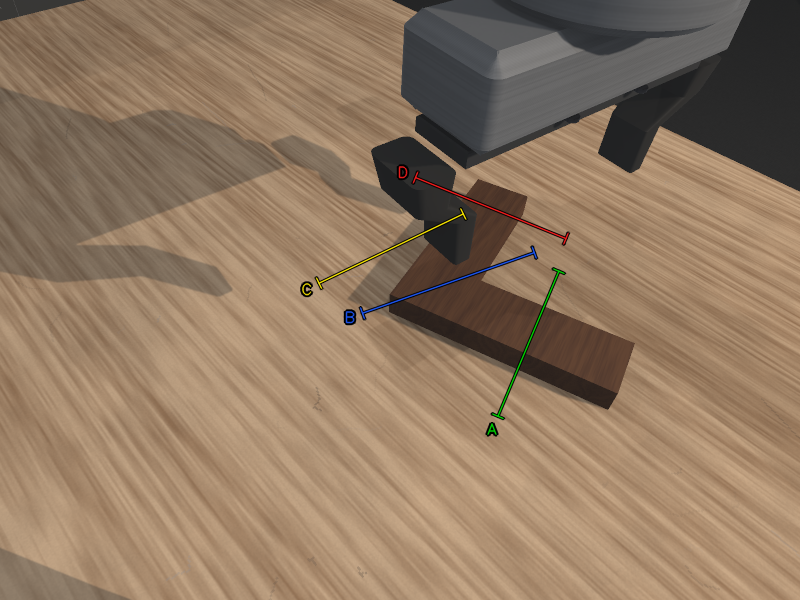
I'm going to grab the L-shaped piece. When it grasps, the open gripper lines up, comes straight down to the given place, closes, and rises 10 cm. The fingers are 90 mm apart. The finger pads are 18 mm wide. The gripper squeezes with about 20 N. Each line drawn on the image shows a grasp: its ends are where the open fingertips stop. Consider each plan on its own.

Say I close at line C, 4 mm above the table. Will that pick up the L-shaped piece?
No.

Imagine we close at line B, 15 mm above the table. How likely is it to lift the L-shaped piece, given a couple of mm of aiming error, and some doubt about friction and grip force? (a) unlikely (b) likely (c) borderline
a

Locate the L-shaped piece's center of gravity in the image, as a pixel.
(492, 285)
